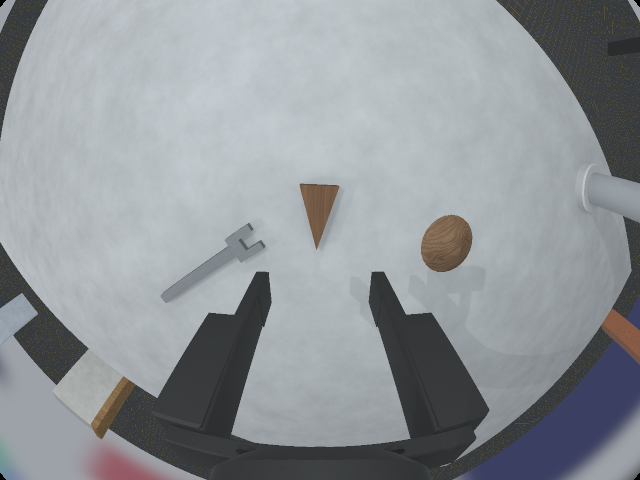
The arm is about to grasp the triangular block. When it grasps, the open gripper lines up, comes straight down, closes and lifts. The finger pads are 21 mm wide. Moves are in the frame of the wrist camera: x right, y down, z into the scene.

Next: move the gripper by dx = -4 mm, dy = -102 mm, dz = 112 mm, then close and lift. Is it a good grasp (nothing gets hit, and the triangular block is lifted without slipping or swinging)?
No.
